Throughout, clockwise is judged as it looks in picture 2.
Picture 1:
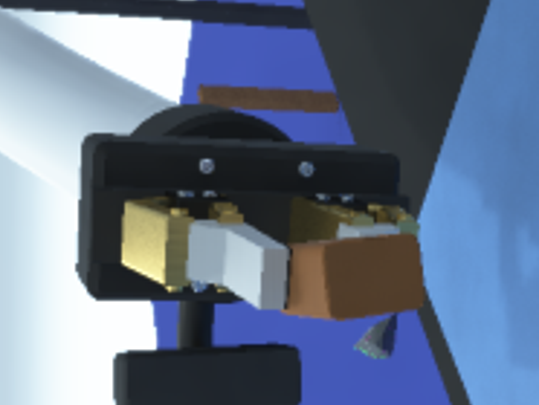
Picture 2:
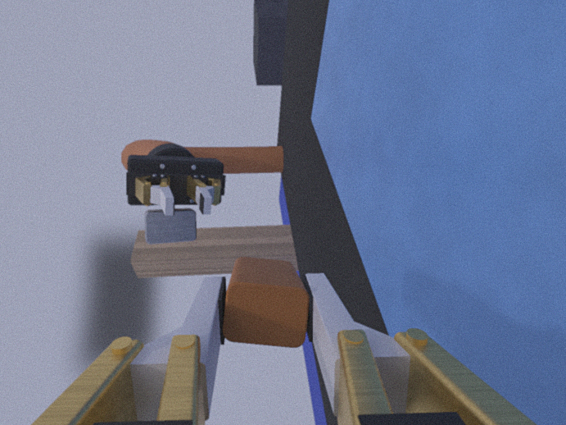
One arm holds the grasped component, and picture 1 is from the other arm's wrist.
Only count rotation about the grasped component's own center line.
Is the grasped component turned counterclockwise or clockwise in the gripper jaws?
Clockwise
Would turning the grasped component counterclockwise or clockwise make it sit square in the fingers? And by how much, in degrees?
7 deg counterclockwise
